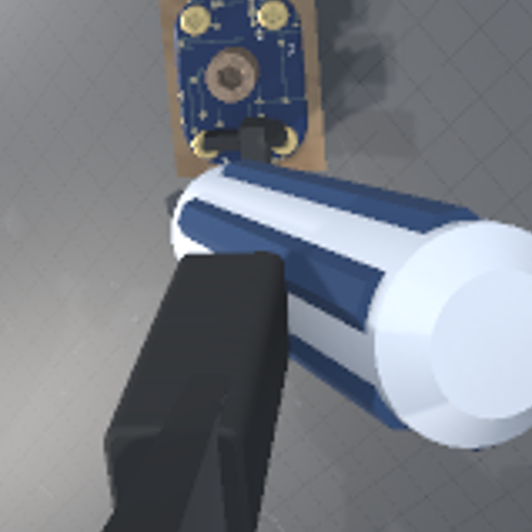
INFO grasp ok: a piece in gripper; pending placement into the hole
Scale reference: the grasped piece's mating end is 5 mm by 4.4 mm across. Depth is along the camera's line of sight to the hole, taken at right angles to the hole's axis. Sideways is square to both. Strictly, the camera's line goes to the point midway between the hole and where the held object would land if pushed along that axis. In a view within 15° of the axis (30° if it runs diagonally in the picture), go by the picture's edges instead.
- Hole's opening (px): (230, 77)
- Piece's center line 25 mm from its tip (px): (216, 220)
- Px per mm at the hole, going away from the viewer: 4.6
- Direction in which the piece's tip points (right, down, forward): [-0.41, -0.18, 0.89]

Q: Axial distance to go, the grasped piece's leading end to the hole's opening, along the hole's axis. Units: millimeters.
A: Can't tell exactly at this size: probably 57 to 84 mm. A closer look would help.
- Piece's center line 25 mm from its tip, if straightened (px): (147, 264)
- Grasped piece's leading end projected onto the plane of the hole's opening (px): (243, 91)

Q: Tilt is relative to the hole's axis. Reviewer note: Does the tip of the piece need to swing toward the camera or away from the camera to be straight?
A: The tip needs to swing 23° toward the camera.

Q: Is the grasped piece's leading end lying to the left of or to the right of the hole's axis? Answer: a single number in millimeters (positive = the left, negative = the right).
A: -3.7

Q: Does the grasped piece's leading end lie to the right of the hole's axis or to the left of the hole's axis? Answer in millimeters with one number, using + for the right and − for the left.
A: 3.7

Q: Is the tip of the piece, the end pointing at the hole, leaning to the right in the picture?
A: No

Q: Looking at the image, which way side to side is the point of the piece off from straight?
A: Left

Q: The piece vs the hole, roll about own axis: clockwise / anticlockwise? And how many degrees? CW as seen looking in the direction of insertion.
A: Can't tell exactly from this view: somewhere between 25° clockwise and 9° anticlockwise. I'd look again from closer, or from another side.
